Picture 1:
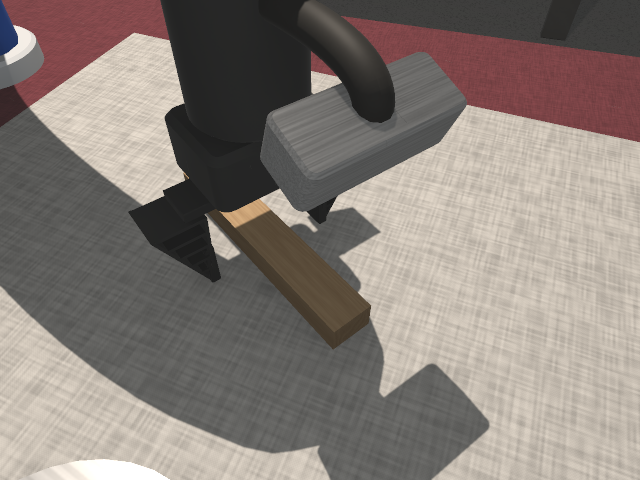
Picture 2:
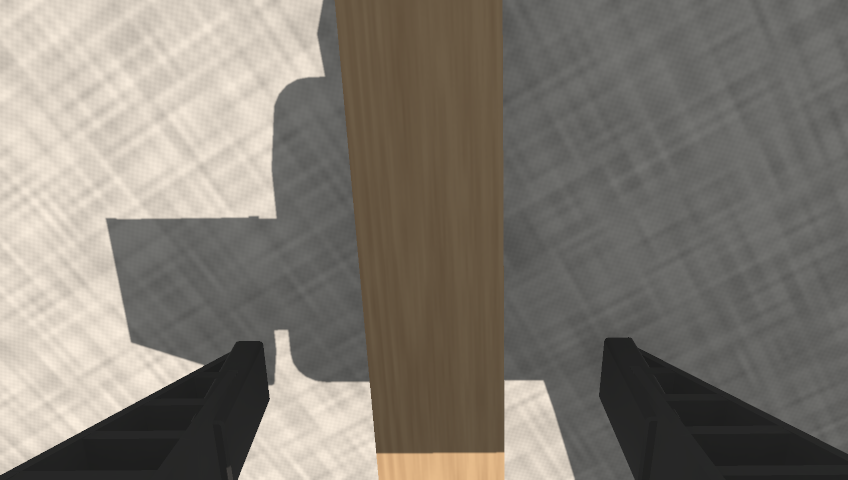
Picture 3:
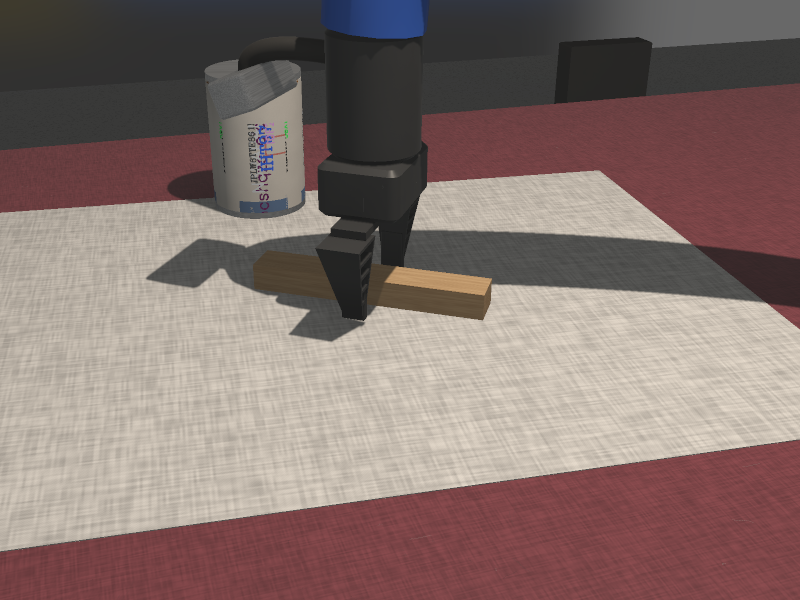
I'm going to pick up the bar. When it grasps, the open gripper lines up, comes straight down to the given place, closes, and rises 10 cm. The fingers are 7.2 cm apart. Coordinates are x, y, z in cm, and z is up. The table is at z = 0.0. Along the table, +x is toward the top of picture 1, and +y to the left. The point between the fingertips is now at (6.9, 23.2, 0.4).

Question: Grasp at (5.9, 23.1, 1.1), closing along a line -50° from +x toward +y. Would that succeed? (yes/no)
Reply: yes
